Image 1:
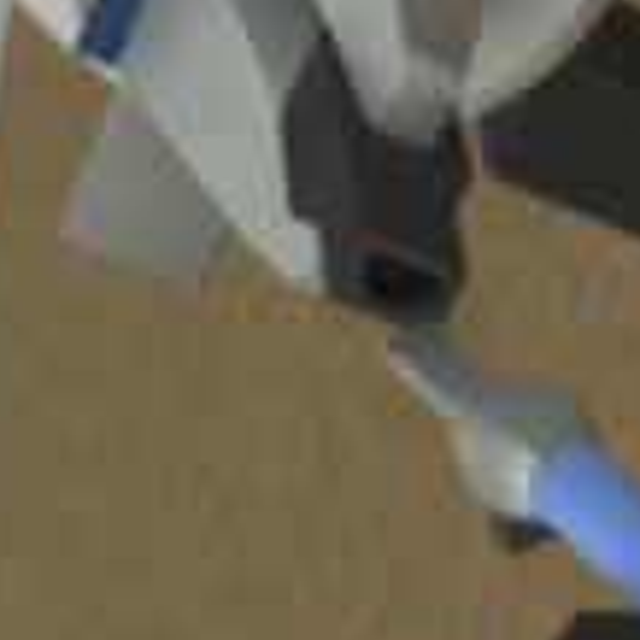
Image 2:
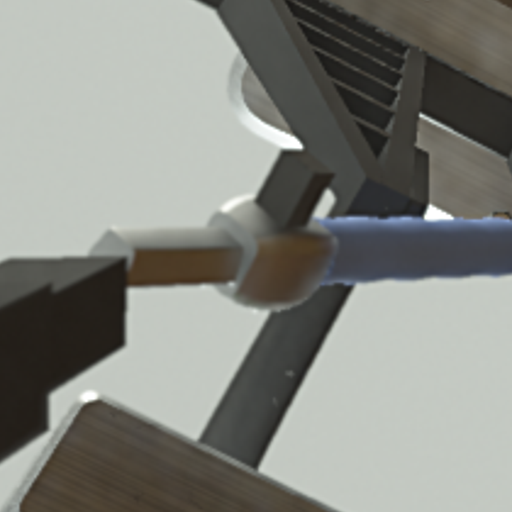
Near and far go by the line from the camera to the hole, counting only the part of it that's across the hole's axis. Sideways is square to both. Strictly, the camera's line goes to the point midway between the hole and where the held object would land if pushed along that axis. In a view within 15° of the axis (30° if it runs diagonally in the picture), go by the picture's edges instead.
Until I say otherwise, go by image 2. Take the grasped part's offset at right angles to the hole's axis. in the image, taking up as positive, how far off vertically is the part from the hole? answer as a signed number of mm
+2 mm
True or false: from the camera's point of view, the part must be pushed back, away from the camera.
True
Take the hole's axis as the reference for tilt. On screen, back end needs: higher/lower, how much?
Higher, 21°
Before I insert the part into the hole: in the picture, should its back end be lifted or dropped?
Lifted
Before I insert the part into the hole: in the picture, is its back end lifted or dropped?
Dropped
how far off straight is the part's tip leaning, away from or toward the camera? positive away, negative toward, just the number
+18°
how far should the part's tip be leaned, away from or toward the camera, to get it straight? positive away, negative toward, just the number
-18°
